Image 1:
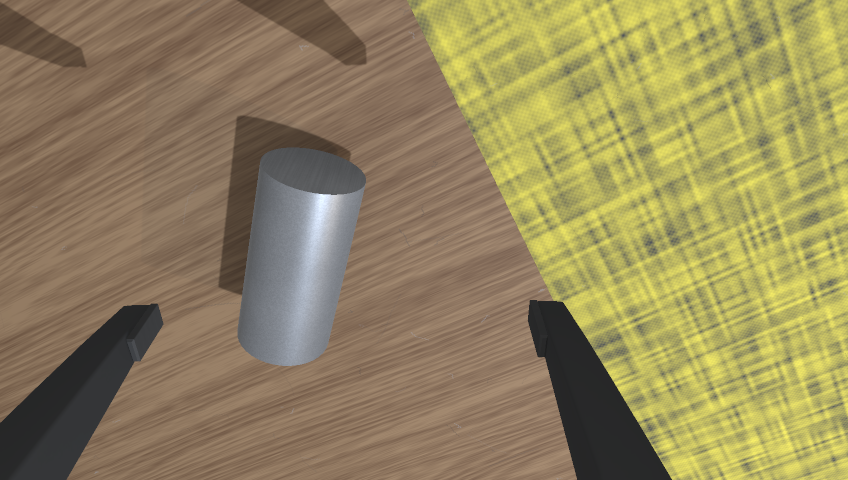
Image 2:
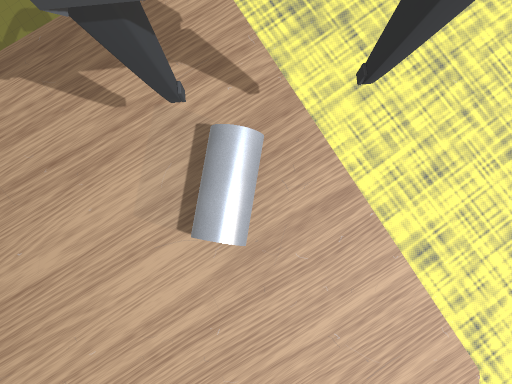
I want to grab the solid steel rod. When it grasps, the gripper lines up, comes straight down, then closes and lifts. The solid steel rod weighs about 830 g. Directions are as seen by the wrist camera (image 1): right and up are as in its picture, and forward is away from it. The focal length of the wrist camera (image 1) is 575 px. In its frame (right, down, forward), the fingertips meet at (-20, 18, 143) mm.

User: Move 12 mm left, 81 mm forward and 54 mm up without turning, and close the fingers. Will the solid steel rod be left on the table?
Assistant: Yes
